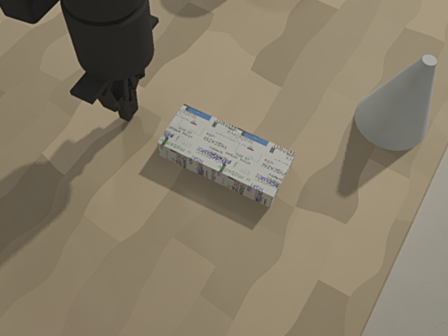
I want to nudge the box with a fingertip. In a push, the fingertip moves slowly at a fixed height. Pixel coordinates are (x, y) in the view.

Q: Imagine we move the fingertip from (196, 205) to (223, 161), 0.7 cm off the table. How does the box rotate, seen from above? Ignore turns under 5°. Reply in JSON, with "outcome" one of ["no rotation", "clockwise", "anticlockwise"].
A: {"outcome": "no rotation"}
